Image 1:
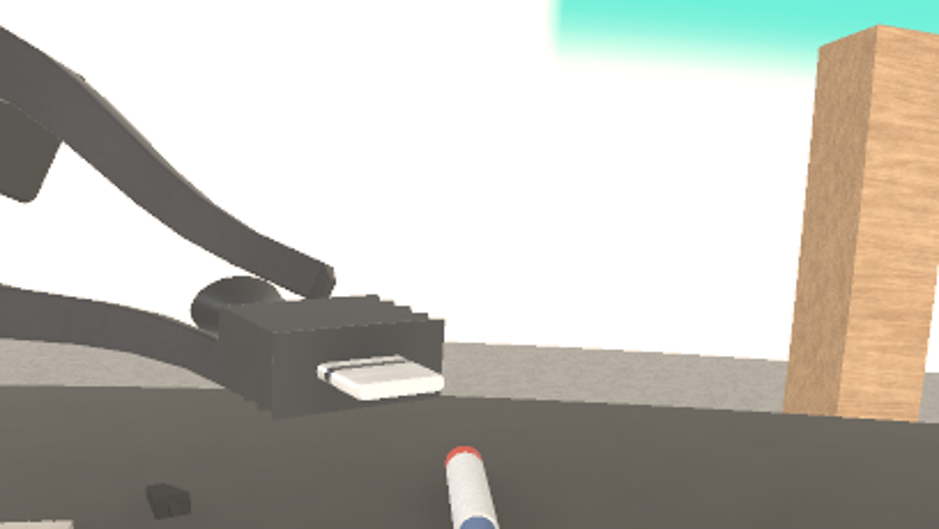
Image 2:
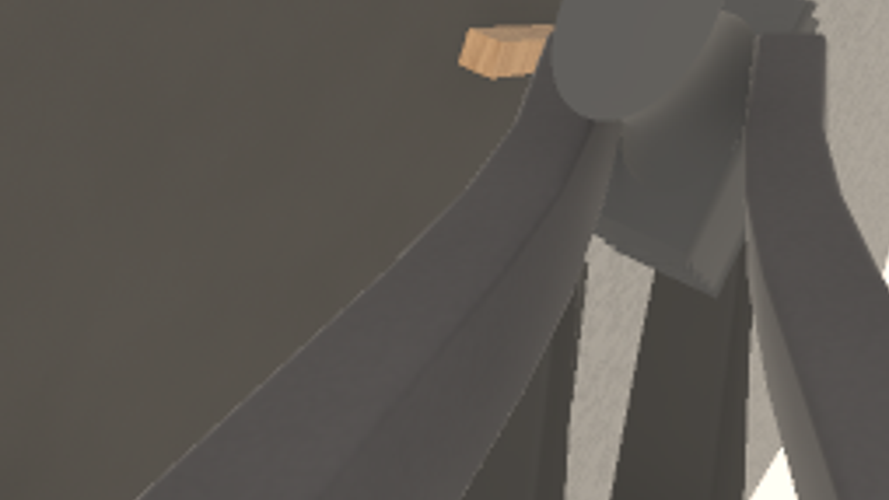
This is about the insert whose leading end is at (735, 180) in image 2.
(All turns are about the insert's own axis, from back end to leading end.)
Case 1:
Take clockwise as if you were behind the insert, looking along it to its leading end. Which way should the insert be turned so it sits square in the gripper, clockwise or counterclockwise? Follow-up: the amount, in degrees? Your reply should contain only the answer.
counterclockwise, 24°

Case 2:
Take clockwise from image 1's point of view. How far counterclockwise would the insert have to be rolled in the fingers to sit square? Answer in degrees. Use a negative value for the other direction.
-24

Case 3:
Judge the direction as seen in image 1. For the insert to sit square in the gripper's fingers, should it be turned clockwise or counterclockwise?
clockwise

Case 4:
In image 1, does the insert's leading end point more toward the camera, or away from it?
toward

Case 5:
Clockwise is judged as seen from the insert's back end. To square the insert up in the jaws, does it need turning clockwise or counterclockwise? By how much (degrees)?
counterclockwise, 24°
